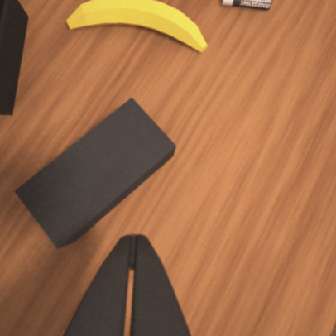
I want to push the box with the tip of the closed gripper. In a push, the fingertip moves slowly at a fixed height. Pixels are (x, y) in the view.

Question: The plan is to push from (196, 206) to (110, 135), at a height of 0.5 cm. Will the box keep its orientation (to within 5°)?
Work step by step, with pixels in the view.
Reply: In the view, it goes mostly left.
The center of mass is at (102, 171). Projected to the push's height, it's at (105, 174).
The push's line passes above the center of mass.
Pushing left, above the center of mass, turns it counterclockwise.
Answer: No.
